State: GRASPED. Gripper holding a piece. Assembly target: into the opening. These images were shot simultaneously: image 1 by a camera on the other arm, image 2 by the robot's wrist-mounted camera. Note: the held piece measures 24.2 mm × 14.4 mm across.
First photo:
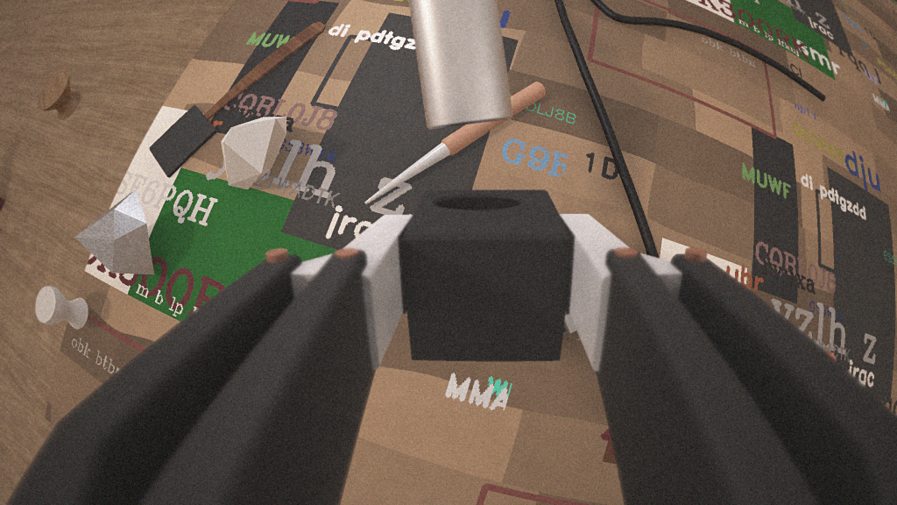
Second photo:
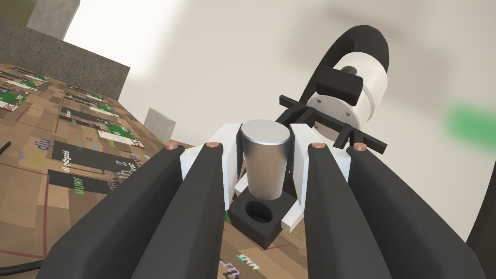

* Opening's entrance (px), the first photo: (477, 201)
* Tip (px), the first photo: (471, 123)
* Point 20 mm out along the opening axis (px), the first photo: (476, 133)
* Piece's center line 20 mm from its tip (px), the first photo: (461, 50)
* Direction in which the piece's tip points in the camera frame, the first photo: [0.14, 0.95, 0.29]
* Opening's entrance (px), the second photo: (258, 211)
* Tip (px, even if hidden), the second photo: (265, 190)
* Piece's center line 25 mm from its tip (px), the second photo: (265, 176)
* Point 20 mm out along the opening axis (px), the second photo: (257, 199)
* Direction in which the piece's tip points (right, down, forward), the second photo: [0.06, 0.56, 0.83]
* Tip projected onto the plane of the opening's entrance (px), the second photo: (265, 205)
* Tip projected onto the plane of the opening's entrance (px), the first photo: (473, 209)

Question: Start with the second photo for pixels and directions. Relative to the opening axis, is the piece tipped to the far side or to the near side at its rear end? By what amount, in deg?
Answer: 8° to the near side

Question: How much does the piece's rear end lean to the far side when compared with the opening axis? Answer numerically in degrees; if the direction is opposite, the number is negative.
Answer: -8

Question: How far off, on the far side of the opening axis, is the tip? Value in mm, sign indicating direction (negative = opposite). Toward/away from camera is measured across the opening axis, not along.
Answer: 4.9

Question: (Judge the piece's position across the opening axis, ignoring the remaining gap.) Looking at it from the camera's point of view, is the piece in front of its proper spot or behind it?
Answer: behind

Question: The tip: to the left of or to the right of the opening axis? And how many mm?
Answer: 6.0 mm right

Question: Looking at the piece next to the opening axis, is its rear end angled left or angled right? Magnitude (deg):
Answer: 1° right

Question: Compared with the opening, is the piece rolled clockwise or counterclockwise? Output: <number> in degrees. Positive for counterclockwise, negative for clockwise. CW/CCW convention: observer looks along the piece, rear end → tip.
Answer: 26

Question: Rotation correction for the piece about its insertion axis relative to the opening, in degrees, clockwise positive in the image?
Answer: +26

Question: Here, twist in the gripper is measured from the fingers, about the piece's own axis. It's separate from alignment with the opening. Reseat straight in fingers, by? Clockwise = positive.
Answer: -12°

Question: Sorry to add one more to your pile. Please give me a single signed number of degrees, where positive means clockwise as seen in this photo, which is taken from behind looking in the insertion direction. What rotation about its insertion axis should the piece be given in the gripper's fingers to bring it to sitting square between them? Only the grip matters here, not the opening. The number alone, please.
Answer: -12

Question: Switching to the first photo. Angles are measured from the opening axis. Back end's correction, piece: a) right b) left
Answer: a

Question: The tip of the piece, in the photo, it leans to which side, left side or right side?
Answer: right
